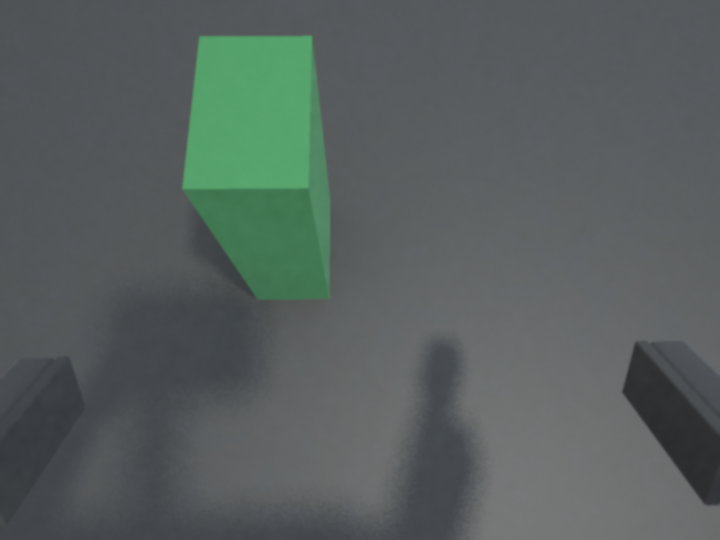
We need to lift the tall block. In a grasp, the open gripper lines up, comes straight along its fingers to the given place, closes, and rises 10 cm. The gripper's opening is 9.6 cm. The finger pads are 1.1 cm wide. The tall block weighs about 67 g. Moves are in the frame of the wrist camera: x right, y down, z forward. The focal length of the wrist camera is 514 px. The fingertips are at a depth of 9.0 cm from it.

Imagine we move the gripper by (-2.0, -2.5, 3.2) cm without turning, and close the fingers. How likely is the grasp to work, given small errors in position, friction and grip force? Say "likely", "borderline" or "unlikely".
borderline

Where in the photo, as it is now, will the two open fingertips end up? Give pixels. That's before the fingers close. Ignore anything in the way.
(67, 247) and (473, 237)

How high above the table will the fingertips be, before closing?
5.8 cm
